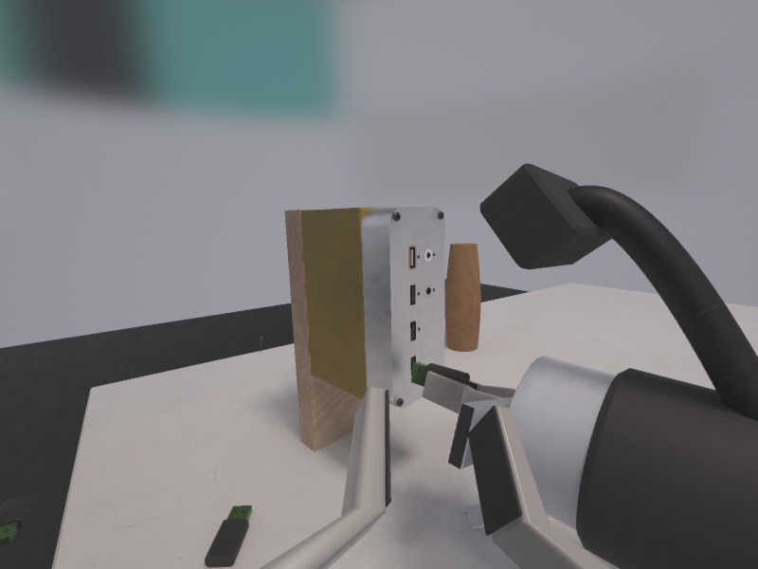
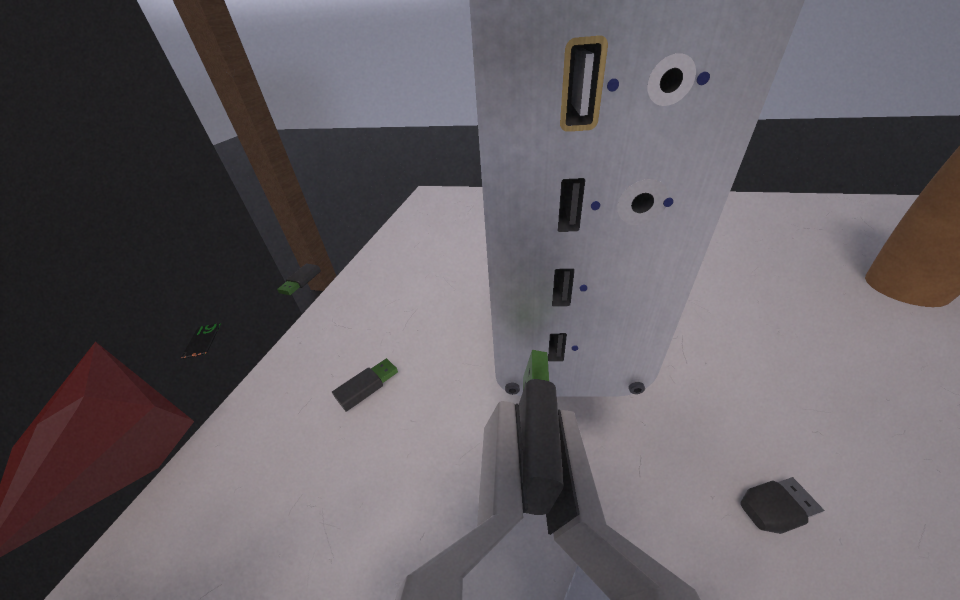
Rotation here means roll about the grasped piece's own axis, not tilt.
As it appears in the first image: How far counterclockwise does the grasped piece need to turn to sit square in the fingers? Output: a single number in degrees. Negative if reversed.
-7
